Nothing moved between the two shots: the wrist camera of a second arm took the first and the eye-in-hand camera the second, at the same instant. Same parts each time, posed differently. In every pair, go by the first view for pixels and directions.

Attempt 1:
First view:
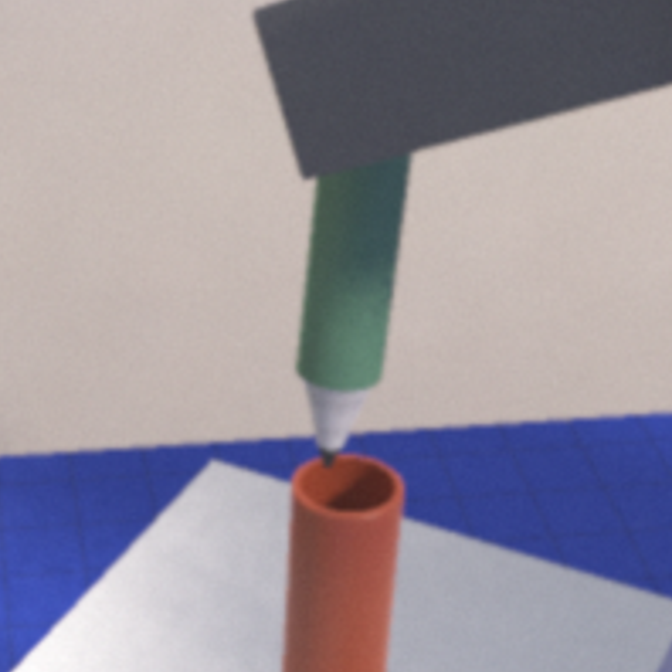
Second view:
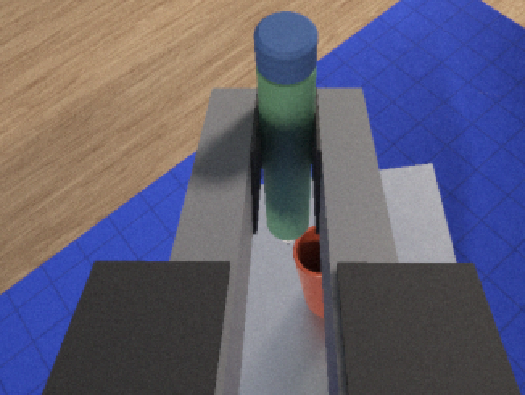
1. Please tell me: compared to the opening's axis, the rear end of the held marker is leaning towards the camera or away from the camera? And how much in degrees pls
away, 5.8 degrees
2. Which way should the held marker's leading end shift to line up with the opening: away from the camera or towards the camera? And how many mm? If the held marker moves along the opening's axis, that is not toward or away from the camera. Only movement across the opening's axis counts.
away, 8.6 mm
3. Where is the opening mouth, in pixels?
(347, 484)

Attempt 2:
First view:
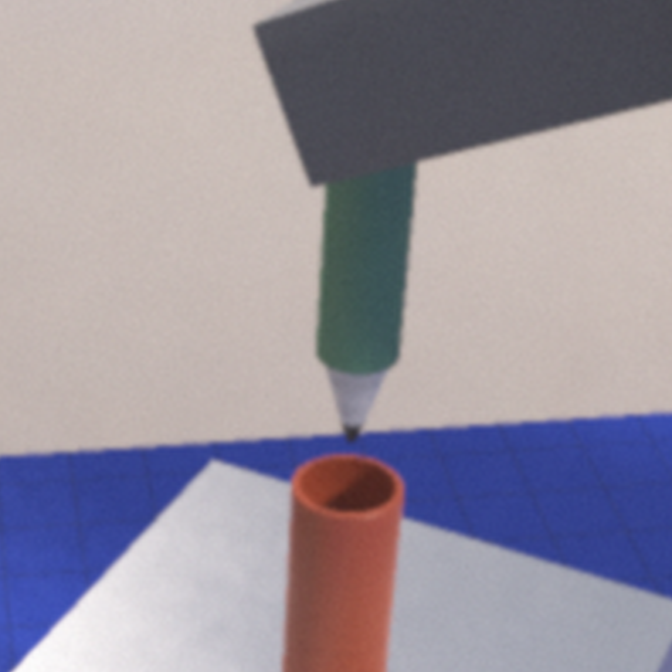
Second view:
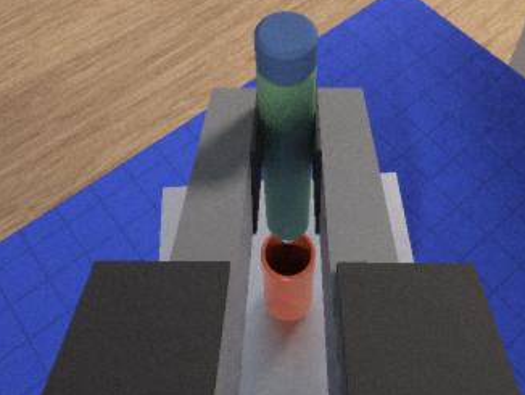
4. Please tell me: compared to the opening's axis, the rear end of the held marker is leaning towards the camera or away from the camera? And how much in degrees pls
0.0 degrees
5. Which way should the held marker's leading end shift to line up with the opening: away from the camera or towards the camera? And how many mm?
0.0 mm
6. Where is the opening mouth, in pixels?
(347, 484)

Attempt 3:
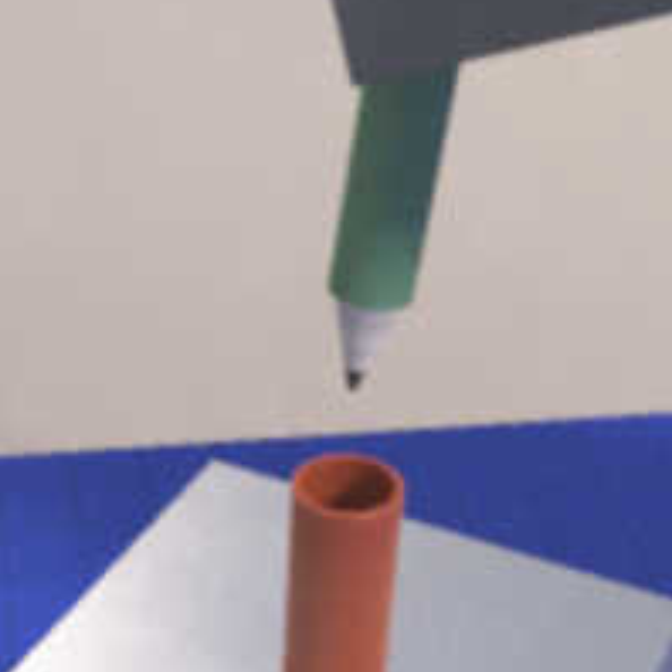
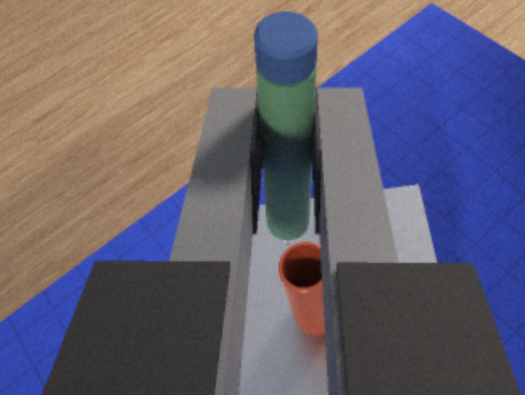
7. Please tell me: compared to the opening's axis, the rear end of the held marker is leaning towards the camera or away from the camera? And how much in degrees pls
away, 5.4 degrees
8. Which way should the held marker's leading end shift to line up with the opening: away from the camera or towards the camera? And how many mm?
away, 3.0 mm
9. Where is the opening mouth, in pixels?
(347, 484)

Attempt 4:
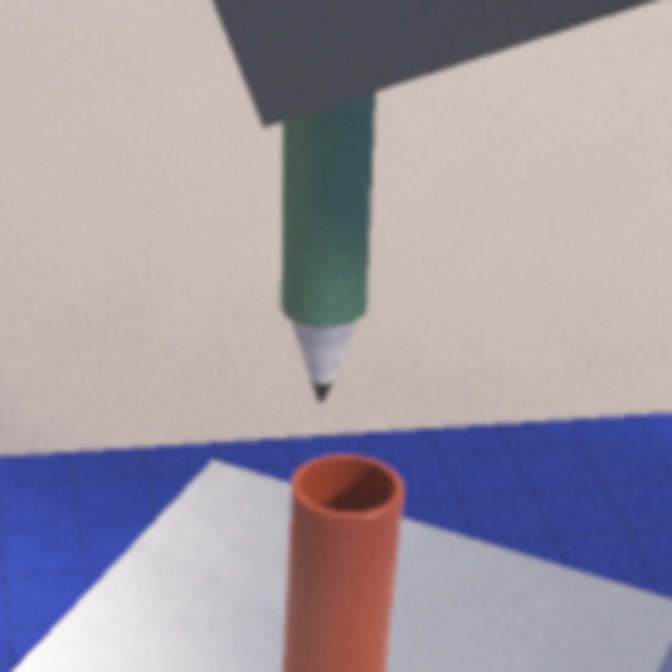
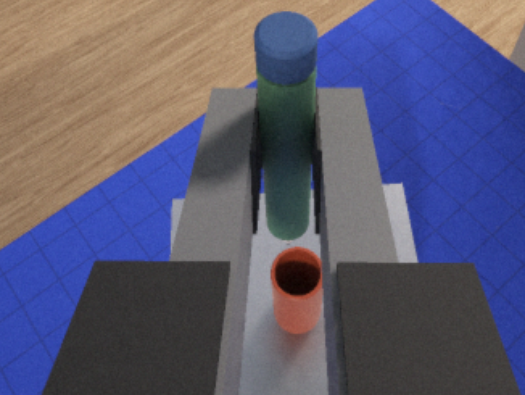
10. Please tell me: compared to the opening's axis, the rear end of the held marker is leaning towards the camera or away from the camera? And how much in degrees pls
away, 1.2 degrees
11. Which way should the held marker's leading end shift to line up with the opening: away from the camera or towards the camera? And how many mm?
away, 0.8 mm
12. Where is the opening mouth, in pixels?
(347, 484)
